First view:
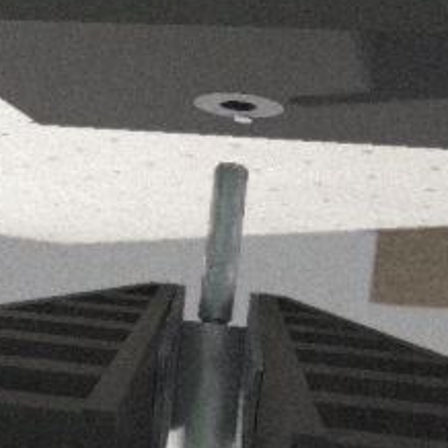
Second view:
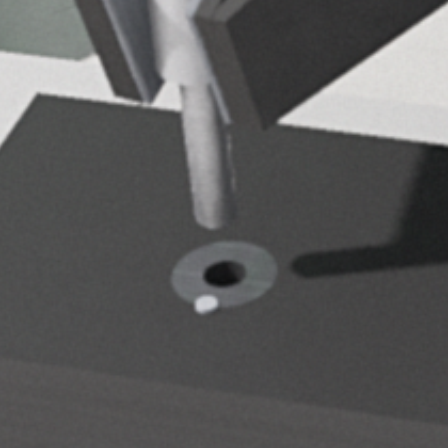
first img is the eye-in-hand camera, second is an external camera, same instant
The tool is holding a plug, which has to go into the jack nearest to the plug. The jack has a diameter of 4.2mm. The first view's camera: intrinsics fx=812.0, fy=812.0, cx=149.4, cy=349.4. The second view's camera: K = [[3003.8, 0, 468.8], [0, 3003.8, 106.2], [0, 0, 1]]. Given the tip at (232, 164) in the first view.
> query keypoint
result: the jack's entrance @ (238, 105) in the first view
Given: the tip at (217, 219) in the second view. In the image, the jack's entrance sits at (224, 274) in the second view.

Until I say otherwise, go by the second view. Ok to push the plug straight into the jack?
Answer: Yes. It's lined up and straight, so slide it straight in.
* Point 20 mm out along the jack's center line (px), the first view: (218, 283)
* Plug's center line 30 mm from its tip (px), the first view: (202, 427)
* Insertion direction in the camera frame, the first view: [0.11, -0.99, -0.05]
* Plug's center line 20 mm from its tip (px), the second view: (195, 43)
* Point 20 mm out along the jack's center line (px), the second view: (202, 102)
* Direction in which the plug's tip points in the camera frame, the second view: [0.05, 0.82, 0.57]
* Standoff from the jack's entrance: 7 mm
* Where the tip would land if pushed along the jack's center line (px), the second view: (224, 274)
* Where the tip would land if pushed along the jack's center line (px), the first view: (238, 105)
